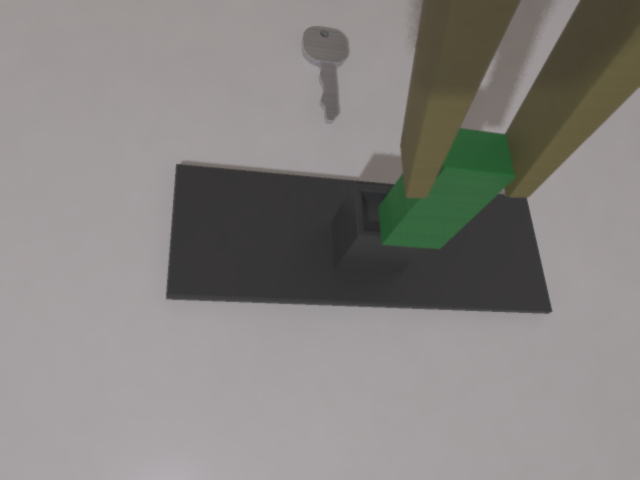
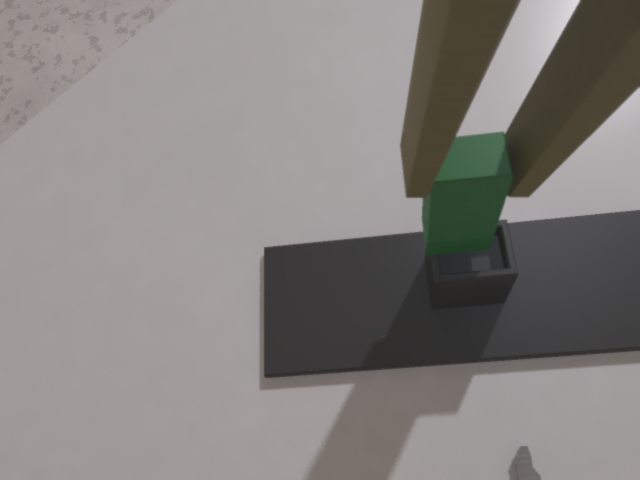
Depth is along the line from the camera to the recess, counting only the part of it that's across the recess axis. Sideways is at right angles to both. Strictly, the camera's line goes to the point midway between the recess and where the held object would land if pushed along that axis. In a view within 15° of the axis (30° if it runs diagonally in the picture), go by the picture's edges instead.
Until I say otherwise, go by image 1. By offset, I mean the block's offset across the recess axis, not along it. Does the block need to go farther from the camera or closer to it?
Farther from the camera, by 2 mm.

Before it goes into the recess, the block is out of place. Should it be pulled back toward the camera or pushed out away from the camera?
Pushed out

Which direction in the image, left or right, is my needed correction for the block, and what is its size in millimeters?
Left, 7 mm

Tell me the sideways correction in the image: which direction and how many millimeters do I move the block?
Left, 7 mm
